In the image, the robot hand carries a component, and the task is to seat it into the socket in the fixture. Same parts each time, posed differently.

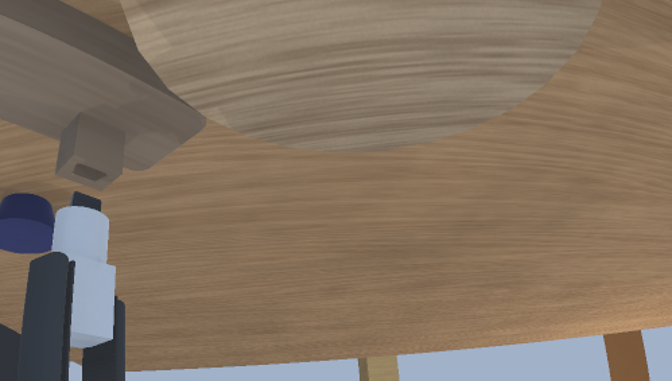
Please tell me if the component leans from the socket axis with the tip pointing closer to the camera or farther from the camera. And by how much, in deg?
0°
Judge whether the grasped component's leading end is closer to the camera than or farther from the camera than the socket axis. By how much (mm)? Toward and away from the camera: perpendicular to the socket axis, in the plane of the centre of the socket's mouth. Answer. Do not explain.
farther, 0.4 mm
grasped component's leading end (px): (84, 198)
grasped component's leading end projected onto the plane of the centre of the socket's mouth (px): (87, 174)
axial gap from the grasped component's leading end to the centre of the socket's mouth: 7.8 mm

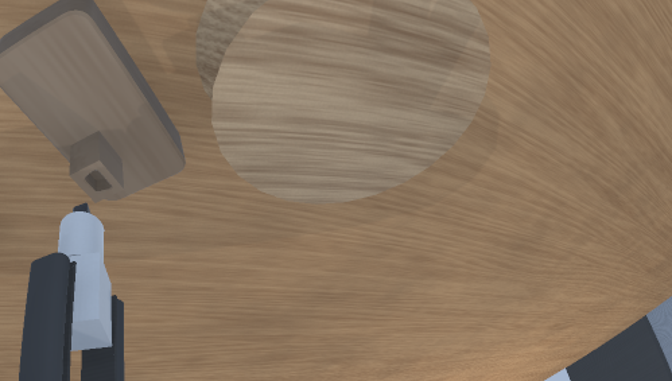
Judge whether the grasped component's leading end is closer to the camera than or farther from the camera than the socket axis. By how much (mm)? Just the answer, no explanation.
closer, 6.7 mm
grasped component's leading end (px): (83, 213)
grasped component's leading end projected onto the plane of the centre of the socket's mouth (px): (83, 167)
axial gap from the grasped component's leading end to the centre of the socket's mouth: 19.5 mm

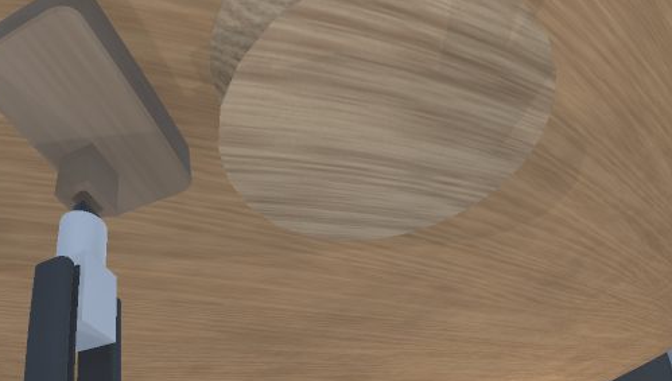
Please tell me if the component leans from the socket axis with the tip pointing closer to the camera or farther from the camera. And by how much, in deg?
0°
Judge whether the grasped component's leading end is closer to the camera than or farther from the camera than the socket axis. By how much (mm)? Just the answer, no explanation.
0.0 mm
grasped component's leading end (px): (85, 210)
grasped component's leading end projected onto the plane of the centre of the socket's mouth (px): (86, 203)
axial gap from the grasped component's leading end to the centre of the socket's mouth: 2.3 mm

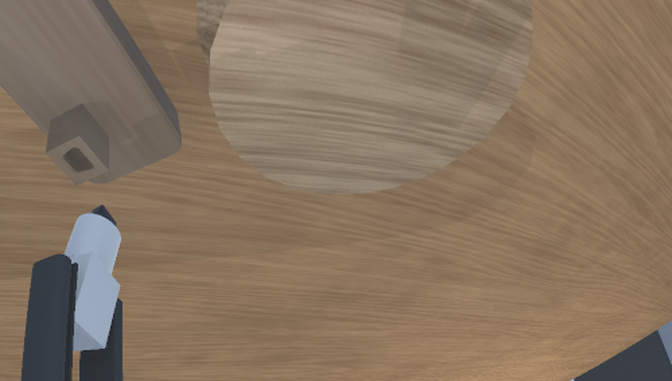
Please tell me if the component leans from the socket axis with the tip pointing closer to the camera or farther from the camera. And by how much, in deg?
0°
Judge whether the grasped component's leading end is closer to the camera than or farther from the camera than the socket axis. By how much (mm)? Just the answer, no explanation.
farther, 9.7 mm
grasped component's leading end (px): (103, 215)
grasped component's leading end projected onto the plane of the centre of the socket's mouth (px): (104, 186)
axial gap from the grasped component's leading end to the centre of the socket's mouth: 11.3 mm

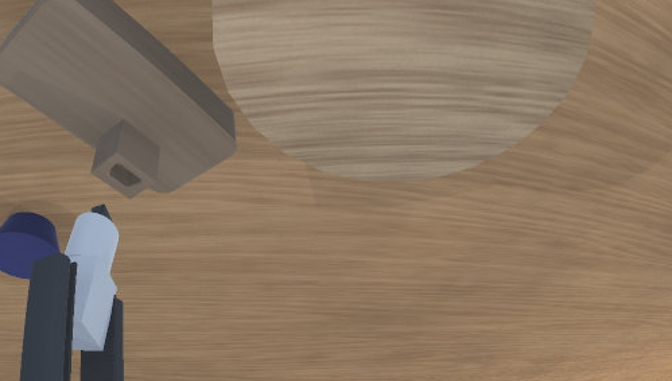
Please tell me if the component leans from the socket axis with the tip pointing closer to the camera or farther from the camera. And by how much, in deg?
0°
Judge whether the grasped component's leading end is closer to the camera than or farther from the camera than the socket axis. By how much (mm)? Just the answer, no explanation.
farther, 5.9 mm
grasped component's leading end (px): (102, 214)
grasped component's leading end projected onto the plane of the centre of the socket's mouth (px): (106, 189)
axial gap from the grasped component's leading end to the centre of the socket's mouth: 9.8 mm

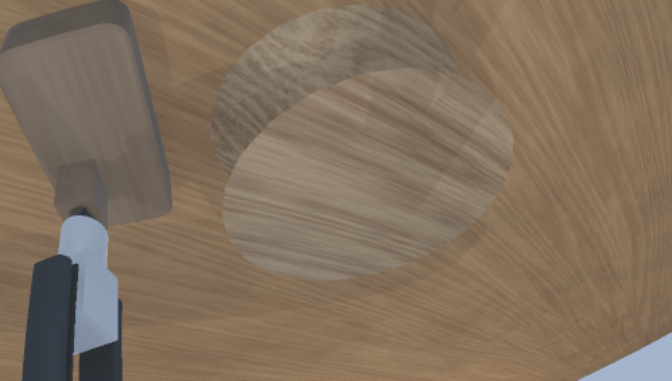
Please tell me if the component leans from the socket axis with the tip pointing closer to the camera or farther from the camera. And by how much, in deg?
farther, 6°
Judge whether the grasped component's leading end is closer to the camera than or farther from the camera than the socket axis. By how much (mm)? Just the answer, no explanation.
closer, 0.6 mm
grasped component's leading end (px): (86, 218)
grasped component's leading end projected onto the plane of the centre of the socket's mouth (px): (86, 217)
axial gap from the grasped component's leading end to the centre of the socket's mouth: 0.6 mm

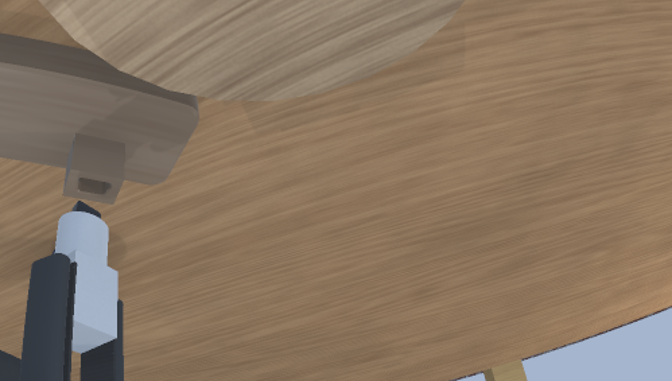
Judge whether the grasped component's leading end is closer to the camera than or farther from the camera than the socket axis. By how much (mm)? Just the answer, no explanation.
farther, 2.4 mm
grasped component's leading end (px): (85, 210)
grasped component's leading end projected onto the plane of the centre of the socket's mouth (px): (86, 193)
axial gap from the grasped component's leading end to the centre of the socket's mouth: 6.4 mm

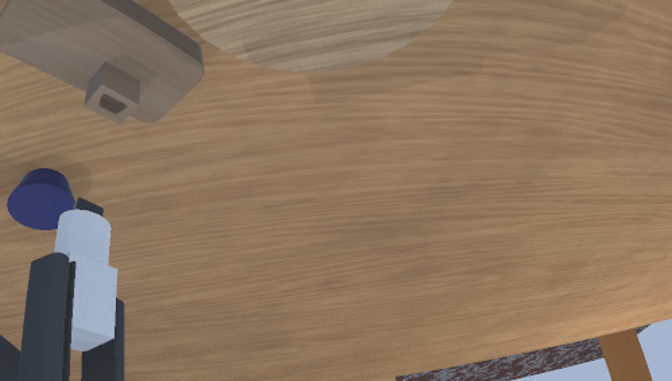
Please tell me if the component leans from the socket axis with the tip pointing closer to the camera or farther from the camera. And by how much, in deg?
closer, 4°
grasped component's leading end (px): (87, 206)
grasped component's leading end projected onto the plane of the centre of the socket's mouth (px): (99, 105)
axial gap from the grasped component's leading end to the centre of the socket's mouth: 45.7 mm
